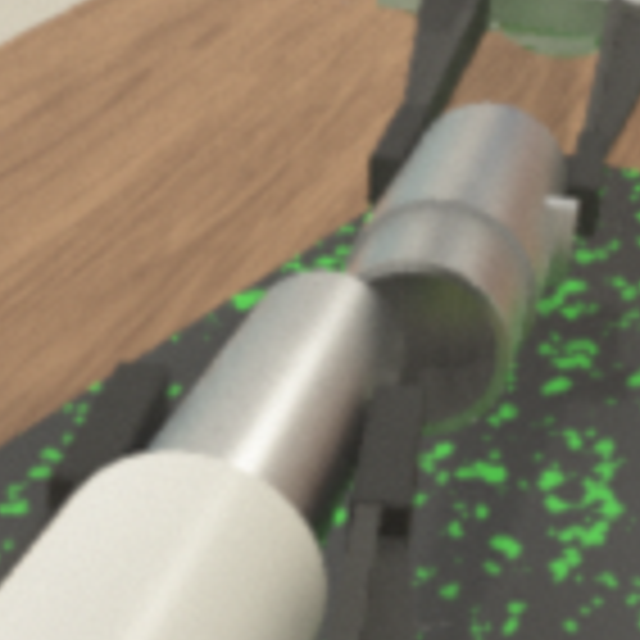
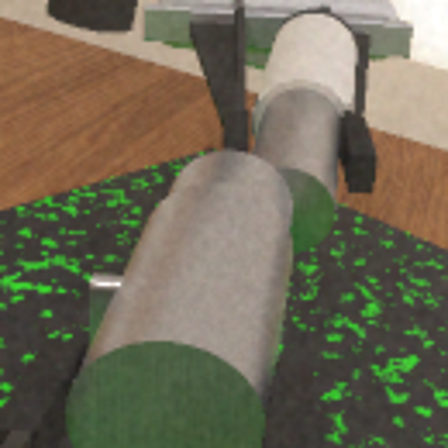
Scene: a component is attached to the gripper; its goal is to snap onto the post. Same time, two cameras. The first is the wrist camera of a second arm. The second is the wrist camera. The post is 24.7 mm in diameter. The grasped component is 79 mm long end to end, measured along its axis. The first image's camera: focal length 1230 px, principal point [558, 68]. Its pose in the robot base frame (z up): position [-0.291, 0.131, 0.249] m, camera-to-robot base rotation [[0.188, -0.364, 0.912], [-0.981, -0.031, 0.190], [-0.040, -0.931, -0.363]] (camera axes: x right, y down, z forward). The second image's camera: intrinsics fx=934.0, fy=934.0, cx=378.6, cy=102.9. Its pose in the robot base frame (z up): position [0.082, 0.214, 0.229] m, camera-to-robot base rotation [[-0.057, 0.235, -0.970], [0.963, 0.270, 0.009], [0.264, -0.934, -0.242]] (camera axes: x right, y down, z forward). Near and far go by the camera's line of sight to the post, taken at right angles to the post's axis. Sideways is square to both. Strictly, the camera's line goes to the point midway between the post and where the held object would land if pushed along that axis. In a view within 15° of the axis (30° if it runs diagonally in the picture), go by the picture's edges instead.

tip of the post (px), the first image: [327, 344]
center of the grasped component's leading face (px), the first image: [414, 348]
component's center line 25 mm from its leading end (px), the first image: [444, 282]
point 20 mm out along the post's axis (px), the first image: [359, 289]
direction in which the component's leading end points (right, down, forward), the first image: [-0.10, 0.25, -0.96]
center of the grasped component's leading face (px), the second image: [231, 205]
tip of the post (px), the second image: [285, 211]
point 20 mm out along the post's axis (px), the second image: [278, 252]
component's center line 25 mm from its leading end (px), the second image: [215, 258]
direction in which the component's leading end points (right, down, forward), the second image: [-0.01, -0.37, 0.93]
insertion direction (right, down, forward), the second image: [-0.01, -0.37, 0.93]
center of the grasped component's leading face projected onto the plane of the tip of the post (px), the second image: [232, 203]
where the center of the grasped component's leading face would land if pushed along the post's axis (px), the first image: [412, 352]
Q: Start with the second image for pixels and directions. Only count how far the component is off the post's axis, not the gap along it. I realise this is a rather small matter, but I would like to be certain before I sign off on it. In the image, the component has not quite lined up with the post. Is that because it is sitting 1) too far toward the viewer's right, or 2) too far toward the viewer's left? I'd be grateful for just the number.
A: 2
